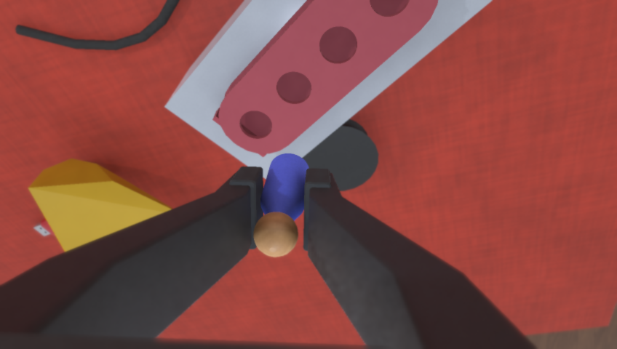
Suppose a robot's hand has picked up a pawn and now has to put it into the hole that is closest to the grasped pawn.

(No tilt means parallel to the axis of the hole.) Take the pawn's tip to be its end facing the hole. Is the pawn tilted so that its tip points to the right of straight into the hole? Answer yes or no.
yes

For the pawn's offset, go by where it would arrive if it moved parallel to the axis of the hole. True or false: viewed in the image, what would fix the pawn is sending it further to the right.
False

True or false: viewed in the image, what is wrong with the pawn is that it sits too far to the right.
True

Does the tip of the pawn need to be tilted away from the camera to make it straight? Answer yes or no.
no

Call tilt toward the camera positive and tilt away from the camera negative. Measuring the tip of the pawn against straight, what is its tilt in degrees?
-5°

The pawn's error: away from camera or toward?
Away from the camera.

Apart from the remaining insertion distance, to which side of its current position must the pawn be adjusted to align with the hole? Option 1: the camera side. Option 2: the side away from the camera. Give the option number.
1

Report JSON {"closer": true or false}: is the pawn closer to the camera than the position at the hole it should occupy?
{"closer": false}
